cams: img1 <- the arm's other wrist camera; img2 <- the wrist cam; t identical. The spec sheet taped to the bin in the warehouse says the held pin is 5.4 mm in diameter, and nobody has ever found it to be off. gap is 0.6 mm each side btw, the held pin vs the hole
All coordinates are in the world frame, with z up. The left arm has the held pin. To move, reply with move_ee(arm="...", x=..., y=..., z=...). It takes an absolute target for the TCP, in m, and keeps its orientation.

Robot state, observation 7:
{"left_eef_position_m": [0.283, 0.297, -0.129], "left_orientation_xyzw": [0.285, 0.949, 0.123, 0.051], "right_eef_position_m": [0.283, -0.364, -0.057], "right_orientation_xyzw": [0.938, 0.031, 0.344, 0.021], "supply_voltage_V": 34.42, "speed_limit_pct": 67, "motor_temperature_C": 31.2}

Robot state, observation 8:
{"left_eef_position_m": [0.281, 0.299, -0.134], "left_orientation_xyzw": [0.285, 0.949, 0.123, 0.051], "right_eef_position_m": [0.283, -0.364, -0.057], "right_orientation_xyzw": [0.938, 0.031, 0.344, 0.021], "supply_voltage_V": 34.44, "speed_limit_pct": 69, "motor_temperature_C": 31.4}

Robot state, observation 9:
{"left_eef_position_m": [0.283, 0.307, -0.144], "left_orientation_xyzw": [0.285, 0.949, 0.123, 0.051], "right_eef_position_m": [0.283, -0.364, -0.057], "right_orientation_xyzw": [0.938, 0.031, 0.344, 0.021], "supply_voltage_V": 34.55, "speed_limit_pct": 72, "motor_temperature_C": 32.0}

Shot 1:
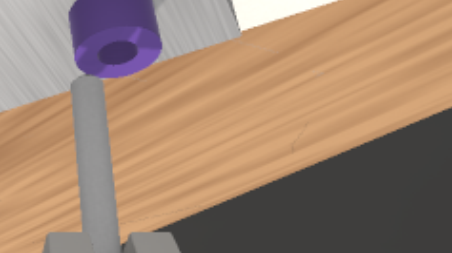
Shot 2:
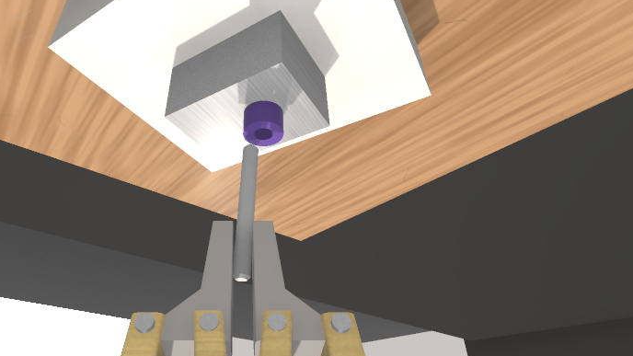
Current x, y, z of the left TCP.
[0.283, 0.307, -0.144]
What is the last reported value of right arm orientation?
[0.938, 0.031, 0.344, 0.021]
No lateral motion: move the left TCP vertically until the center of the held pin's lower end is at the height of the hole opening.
move_ee(arm="left", x=0.283, y=0.307, z=-0.146)
